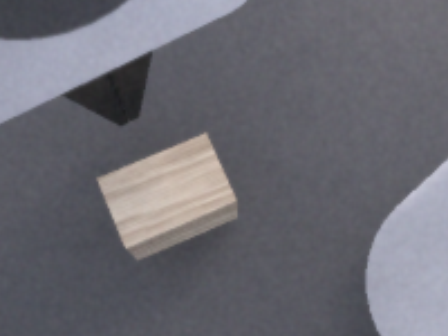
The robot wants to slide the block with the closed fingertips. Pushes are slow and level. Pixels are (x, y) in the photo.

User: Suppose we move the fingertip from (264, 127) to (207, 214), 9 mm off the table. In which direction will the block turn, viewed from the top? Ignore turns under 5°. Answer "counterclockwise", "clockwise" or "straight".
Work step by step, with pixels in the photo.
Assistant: In the photo, it goes mostly down.
The center of mass is at (170, 199).
The push's line passes right of the center of mass.
Pushing down, right of the center of mass, turns it clockwise.
Answer: clockwise
